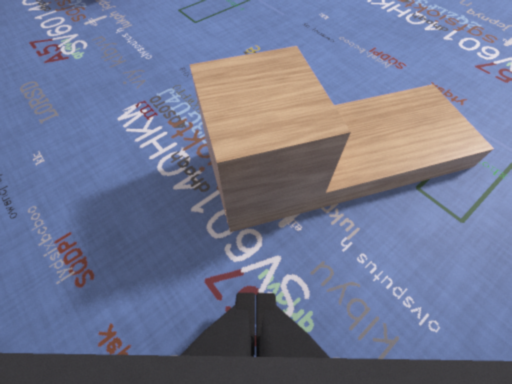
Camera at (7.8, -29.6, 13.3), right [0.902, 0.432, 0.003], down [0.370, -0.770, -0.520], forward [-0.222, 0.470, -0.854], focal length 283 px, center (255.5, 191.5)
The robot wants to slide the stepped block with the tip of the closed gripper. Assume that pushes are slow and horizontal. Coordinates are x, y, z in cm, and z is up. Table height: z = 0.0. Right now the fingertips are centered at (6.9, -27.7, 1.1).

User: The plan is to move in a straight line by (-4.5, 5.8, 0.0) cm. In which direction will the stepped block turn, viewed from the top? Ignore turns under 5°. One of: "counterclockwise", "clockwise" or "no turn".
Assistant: clockwise

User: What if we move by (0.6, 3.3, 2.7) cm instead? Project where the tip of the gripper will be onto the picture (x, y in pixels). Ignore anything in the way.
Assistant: (309, 212)
